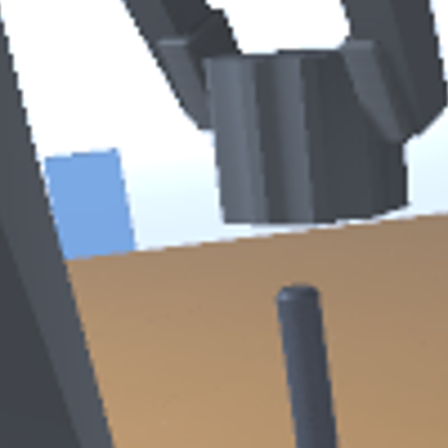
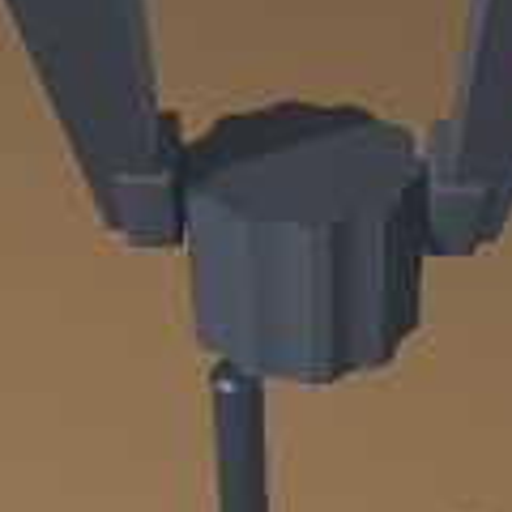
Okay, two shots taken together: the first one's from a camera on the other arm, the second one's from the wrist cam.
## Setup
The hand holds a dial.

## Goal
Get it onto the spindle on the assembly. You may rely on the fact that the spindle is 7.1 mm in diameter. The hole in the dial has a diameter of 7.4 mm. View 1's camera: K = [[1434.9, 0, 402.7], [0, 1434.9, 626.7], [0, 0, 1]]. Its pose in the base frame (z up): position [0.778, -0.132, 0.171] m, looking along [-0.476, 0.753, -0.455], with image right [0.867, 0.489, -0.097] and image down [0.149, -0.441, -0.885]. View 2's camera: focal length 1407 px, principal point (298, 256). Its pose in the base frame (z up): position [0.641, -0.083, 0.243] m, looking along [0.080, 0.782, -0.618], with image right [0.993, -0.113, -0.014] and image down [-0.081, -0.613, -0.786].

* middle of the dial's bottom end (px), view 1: (314, 210)
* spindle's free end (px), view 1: (296, 288)
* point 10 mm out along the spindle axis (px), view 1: (288, 224)
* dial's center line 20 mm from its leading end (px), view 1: (302, 66)
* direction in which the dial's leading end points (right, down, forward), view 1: [0.06, 0.91, 0.41]
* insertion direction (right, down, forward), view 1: [0.10, 0.89, 0.46]
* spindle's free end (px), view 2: (235, 369)
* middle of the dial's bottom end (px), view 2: (304, 311)
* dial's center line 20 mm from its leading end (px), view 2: (302, 173)
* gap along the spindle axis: 13 mm
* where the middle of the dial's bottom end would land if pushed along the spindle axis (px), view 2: (305, 390)
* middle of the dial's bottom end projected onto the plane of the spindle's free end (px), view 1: (325, 299)
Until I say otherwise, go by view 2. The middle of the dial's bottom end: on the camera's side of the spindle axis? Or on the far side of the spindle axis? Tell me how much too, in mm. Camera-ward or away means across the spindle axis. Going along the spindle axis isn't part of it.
camera's side, 5 mm
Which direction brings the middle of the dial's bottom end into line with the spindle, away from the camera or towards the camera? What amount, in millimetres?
away, 5 mm
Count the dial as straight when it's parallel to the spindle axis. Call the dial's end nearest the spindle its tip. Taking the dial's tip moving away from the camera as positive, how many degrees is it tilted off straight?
-3.3°
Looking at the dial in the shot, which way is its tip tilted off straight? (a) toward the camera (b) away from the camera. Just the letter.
a
